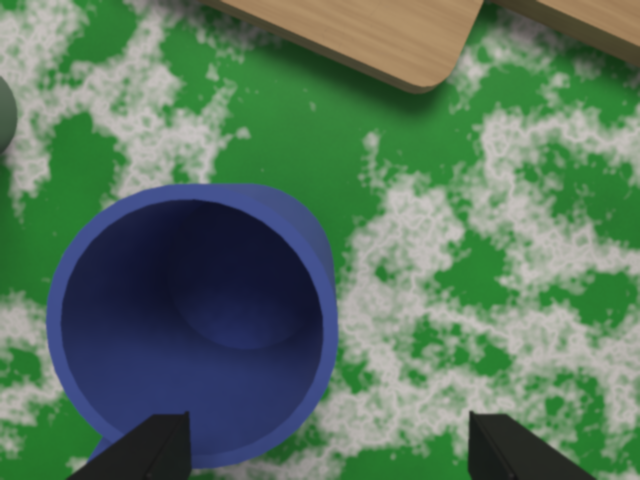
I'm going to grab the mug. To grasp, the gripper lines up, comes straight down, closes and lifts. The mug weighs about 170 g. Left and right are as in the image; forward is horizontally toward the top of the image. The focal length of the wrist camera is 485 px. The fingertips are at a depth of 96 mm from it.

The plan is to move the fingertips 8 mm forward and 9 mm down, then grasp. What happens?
The fingers miss it, and close on air.

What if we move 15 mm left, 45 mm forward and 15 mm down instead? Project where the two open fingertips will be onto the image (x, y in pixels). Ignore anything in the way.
(136, 212) and (386, 210)

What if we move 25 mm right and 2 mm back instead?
(316, 451) and (594, 451)

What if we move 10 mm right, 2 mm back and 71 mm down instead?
(275, 338) and (436, 337)
